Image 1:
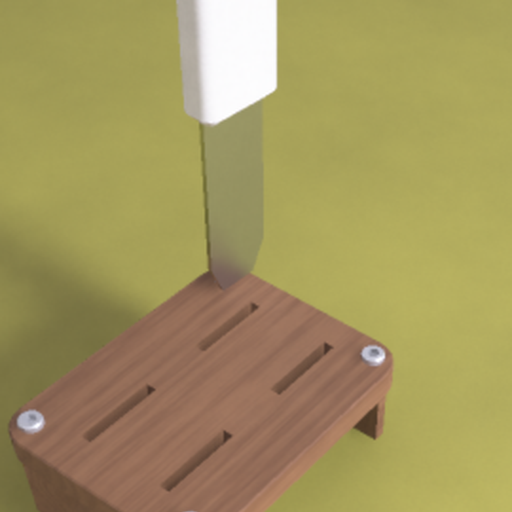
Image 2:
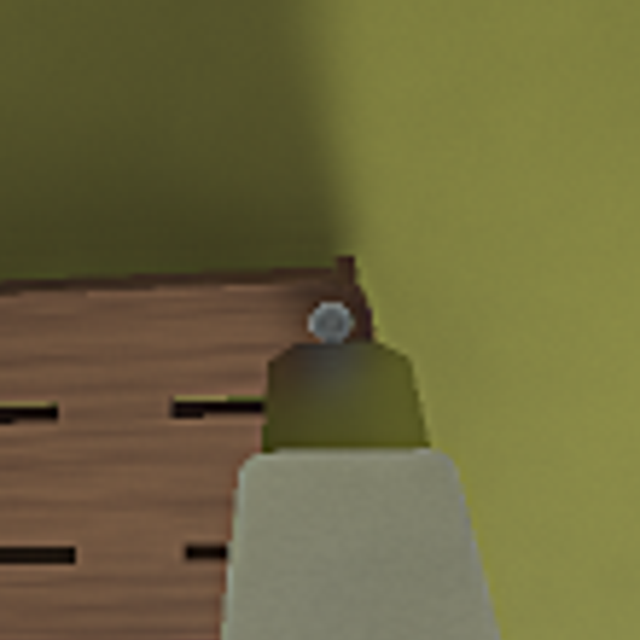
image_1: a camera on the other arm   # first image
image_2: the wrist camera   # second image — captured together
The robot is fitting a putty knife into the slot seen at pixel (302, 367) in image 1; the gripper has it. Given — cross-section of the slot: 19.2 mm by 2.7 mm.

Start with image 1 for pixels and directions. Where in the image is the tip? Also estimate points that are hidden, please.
(237, 280)
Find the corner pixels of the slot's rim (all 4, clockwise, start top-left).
(269, 389), (324, 341), (333, 347), (279, 394)
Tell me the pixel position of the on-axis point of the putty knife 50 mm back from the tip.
(230, 78)
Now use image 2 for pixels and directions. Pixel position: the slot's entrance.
(251, 551)
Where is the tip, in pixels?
(338, 343)
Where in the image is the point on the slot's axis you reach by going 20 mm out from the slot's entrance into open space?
(242, 622)
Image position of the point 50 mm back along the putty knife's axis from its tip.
(349, 507)
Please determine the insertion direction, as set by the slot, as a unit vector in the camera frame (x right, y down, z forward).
[0.00, -0.29, 0.96]
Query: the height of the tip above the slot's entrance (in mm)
0.4 mm
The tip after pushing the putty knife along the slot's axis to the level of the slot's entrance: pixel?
(338, 342)
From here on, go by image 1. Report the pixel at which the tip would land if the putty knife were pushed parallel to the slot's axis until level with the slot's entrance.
(237, 281)
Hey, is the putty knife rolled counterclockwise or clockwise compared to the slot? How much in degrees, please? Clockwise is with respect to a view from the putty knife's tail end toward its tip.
clockwise, 2°
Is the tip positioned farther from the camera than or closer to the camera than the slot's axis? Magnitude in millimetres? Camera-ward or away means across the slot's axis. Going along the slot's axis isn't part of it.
farther, 29.3 mm
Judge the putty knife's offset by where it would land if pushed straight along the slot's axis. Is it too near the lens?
No
